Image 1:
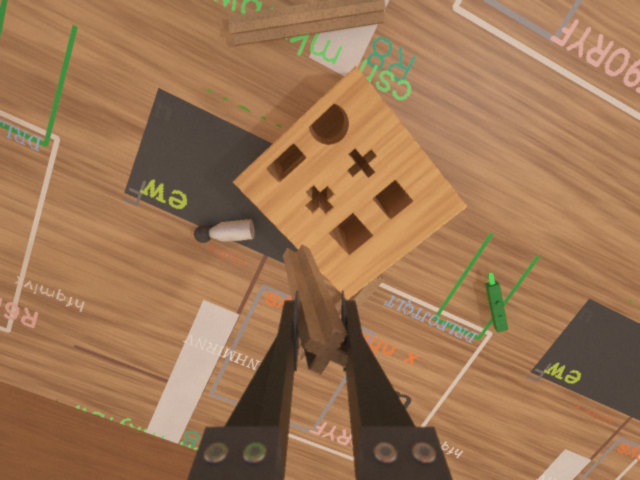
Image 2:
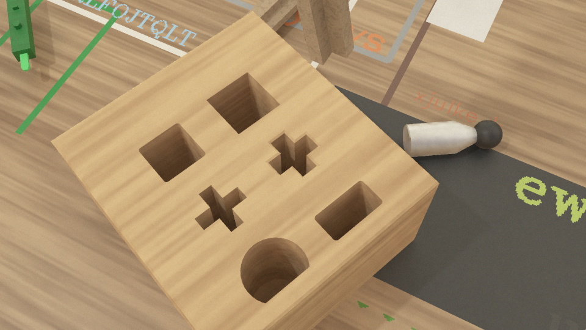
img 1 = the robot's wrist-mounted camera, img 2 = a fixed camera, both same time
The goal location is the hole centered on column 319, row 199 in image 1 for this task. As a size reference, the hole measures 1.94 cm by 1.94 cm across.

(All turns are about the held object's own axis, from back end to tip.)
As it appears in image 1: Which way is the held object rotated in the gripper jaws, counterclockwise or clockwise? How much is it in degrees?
Clockwise, 31 deg
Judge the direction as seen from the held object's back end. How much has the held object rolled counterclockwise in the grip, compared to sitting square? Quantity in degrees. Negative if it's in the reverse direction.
-31
